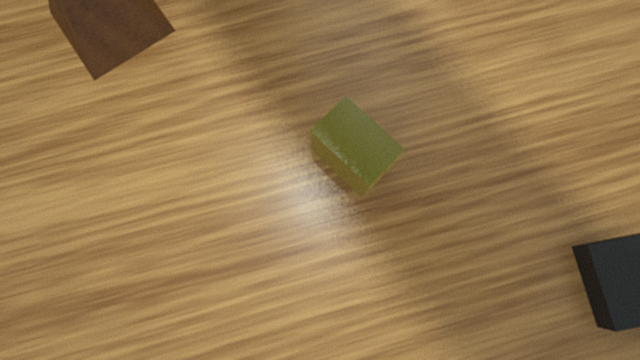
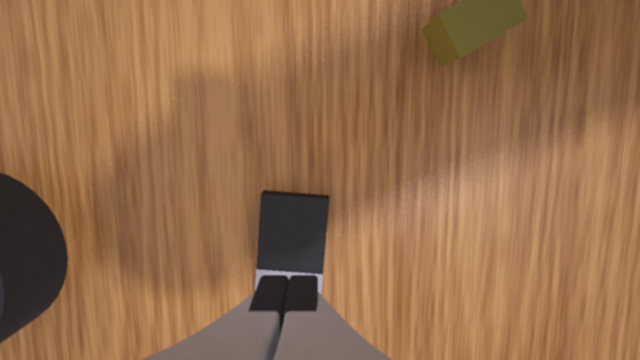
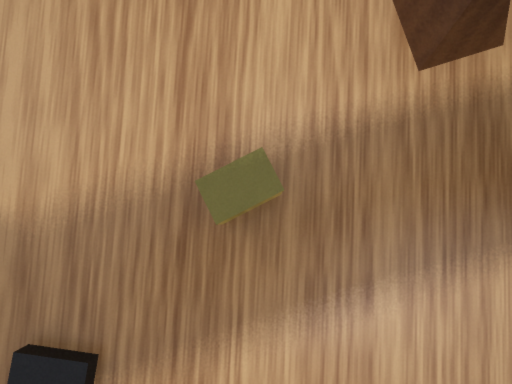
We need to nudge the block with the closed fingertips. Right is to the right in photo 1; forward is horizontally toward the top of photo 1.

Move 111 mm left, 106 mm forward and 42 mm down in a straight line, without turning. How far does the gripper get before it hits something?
All the way
